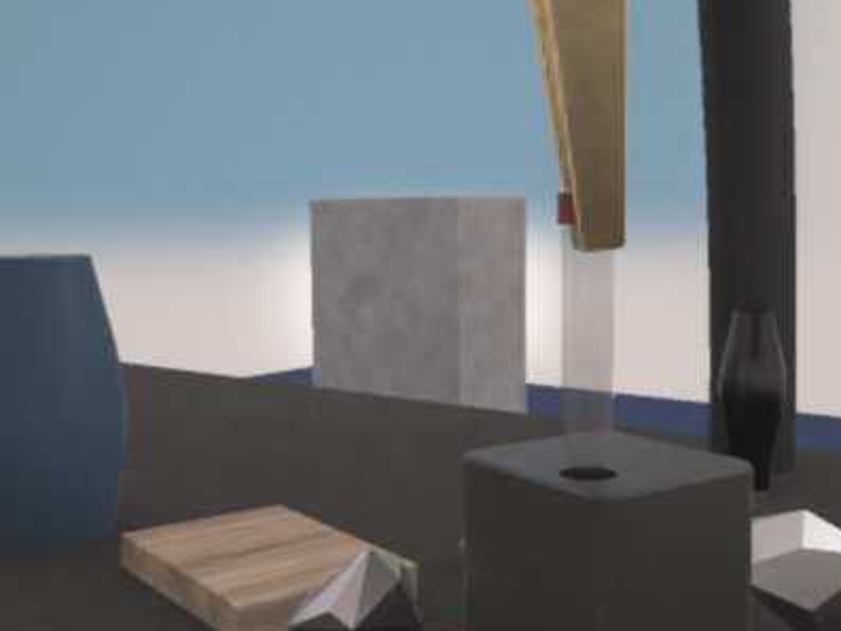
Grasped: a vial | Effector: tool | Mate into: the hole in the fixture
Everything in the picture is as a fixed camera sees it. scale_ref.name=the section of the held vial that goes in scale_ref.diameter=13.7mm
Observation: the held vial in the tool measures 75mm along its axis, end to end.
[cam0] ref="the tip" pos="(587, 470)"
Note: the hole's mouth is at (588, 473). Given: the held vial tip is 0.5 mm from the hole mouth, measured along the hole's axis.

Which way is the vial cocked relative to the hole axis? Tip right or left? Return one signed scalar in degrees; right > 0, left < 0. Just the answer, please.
0

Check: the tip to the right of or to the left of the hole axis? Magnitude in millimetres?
0 mm

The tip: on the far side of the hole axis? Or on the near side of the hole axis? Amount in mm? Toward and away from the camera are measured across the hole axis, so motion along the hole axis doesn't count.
Can't tell exactly from this view: probably between 3 mm to the near side and 8 mm to the far side. I'd look again from closer, or from another side.

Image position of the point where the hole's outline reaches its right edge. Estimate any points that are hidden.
(618, 474)

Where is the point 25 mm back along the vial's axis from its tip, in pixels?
(587, 379)

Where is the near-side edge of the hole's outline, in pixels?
(588, 480)

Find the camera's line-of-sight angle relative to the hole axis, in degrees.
77

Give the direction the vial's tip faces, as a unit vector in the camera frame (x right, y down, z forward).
[0.01, 1.00, 0.08]

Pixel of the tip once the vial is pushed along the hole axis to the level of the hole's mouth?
(587, 471)
